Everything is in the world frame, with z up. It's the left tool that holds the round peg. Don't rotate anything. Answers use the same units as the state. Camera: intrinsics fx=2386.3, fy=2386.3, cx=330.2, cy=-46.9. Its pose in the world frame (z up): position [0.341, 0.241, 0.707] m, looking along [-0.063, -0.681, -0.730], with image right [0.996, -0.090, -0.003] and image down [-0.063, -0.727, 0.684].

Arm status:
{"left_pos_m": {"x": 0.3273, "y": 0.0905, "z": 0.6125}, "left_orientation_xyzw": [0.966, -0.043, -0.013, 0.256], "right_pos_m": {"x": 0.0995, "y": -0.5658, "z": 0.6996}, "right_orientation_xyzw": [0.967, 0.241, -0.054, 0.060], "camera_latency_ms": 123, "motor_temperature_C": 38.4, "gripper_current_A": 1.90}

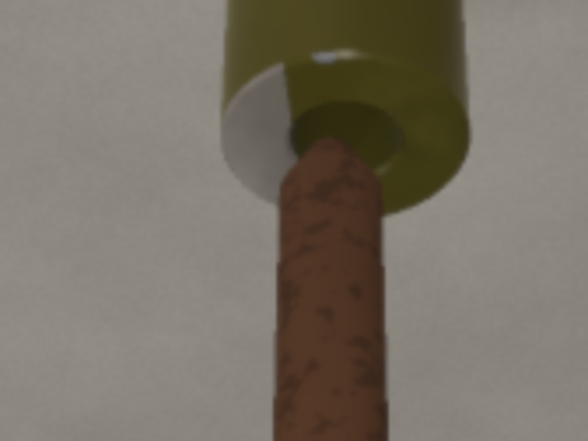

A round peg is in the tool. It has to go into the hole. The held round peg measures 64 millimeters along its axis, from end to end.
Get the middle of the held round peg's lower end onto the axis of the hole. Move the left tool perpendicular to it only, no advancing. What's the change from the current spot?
{"x": 0.0010, "y": -0.0025, "z": 0.0000}
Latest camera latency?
123 ms
